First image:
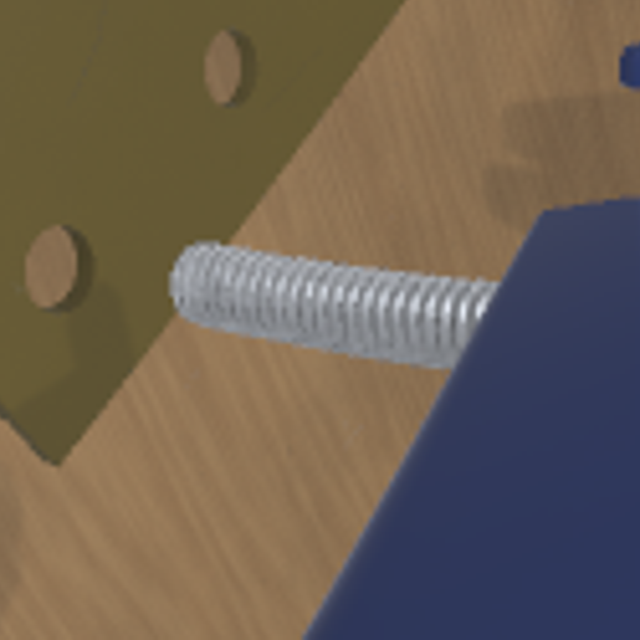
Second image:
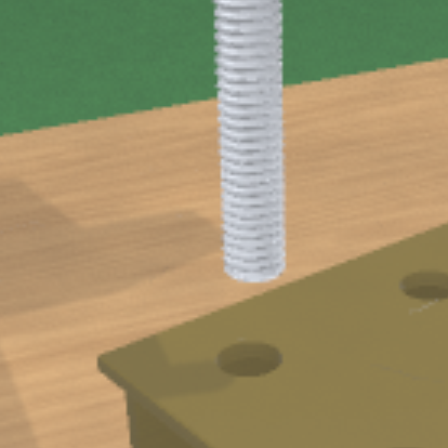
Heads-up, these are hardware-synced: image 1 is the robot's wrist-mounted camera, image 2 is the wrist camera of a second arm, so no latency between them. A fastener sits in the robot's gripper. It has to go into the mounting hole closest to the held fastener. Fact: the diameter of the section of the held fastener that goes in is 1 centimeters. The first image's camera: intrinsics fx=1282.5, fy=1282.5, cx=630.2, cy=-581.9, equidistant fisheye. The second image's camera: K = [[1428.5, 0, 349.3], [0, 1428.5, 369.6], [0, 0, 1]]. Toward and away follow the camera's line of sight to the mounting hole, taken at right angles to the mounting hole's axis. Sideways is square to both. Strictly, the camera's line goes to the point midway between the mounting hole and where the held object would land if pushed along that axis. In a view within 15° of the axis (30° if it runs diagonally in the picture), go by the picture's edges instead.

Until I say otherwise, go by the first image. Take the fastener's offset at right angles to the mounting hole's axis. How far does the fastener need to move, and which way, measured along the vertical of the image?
2.8 mm toward the bottom
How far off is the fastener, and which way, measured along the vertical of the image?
2.8 mm toward the top
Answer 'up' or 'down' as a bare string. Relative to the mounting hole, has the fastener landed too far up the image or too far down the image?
up
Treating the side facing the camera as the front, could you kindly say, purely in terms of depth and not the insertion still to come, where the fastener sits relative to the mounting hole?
Behind it
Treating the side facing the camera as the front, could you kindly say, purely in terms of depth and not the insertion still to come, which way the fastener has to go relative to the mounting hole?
Toward the front
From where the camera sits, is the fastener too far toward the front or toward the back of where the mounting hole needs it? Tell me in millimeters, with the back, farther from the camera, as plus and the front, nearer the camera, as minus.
+2.8 mm
